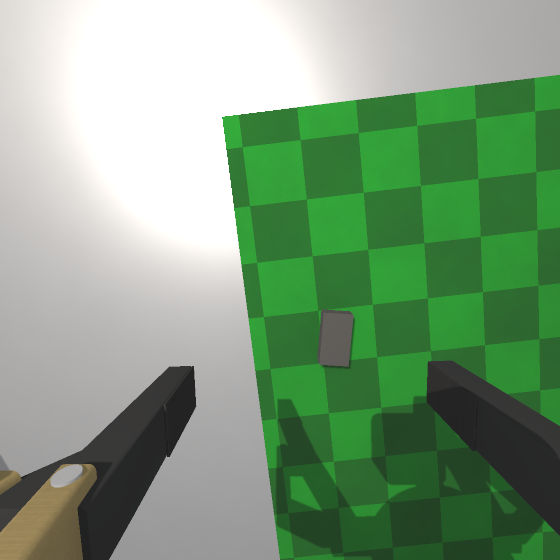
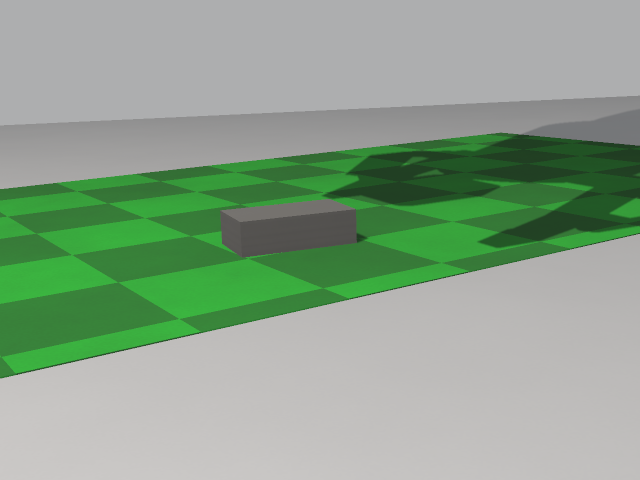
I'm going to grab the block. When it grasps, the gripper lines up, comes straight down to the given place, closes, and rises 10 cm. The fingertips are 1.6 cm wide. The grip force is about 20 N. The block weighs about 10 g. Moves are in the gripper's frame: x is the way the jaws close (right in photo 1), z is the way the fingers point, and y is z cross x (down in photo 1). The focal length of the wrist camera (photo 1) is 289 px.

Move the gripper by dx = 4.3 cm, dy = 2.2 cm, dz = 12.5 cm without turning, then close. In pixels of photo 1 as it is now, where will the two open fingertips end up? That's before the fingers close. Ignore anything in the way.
[295, 337] and [400, 334]

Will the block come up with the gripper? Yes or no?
Yes

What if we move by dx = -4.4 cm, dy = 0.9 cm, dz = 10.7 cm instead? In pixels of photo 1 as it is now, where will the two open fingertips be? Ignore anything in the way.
[179, 330] and [293, 328]

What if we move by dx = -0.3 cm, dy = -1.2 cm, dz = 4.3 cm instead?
[212, 324] and [377, 320]
